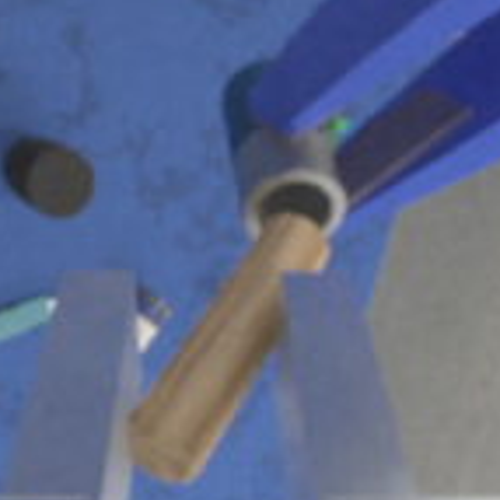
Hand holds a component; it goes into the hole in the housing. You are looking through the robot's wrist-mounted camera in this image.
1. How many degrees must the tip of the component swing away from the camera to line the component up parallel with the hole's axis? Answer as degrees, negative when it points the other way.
-10
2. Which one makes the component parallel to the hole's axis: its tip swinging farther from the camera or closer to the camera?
Closer
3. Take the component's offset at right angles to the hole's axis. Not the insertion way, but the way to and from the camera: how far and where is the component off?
1.8 mm too far from the camera
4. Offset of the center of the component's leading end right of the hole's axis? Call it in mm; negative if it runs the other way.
-0.5
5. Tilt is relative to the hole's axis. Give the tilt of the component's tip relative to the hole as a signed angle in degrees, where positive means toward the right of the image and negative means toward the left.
+30°
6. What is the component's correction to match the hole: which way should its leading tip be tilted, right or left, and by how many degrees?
Left, 30 degrees
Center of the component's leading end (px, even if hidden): [297, 239]
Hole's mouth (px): [293, 214]
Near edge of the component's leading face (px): [293, 215]
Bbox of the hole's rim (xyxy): [256, 183, 330, 242]
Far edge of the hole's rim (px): [300, 240]
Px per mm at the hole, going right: 5.3
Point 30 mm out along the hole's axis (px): [322, 329]
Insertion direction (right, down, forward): [-0.09, -0.76, 0.65]
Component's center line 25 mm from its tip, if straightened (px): [321, 338]
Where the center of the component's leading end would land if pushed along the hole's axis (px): [292, 221]
